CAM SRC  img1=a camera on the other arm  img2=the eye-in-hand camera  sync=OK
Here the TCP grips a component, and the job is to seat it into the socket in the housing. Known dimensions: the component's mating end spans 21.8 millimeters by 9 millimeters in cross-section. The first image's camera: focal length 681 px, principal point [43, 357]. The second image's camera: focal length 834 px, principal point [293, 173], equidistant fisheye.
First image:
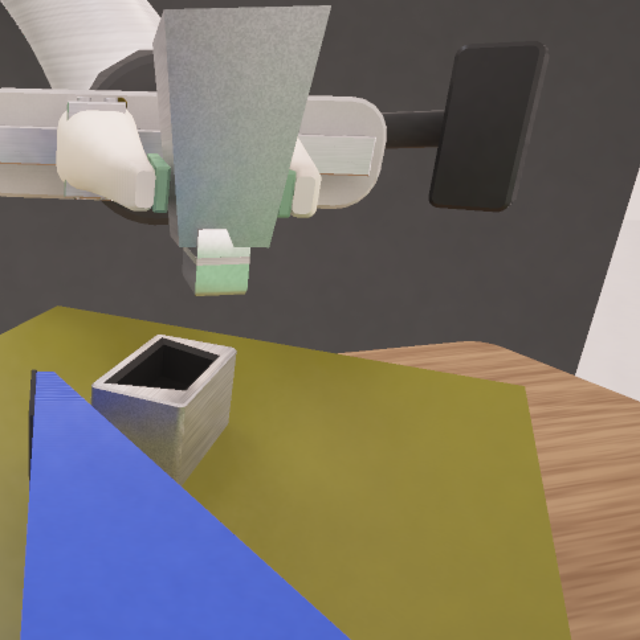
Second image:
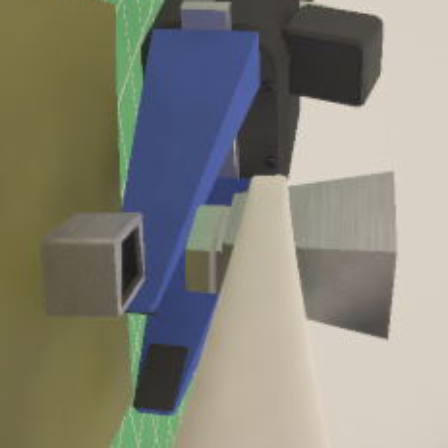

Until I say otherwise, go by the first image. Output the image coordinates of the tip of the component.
[213, 285]

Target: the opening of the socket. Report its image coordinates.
[168, 364]

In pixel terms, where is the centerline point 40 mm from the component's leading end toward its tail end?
[228, 46]

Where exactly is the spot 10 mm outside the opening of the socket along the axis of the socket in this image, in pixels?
[172, 313]

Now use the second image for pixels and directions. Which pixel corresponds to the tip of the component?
[193, 242]

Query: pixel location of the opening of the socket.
[132, 261]

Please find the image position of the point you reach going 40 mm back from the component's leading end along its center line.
[377, 252]

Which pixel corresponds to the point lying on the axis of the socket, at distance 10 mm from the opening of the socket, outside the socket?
[175, 261]

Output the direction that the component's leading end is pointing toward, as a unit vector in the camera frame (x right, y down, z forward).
[-1.00, -0.05, 0.06]

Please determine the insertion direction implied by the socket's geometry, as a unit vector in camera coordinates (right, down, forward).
[-1.00, 0.02, 0.00]

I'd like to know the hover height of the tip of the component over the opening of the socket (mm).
14.8 mm

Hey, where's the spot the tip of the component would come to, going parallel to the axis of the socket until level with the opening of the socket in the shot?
[126, 243]

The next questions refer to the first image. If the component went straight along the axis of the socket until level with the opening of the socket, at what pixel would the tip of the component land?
[205, 361]

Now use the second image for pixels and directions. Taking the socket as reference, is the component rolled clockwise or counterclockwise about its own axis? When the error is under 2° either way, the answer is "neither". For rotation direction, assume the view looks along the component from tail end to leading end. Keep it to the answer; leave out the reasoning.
counterclockwise

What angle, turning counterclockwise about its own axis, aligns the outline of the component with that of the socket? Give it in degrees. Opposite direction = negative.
-24.9

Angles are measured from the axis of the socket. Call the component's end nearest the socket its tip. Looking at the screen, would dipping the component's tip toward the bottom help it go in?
Yes

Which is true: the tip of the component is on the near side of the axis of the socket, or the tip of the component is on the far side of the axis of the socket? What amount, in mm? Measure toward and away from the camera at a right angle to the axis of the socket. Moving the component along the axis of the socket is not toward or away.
near side, 6.2 mm

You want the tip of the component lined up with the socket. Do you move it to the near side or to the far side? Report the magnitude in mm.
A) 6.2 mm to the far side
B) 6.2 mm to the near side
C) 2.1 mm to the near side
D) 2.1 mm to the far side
A

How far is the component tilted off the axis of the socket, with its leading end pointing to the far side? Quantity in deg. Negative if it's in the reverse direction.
+3.4

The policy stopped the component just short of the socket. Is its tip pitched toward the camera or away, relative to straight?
Its tip is pitched away from the camera.
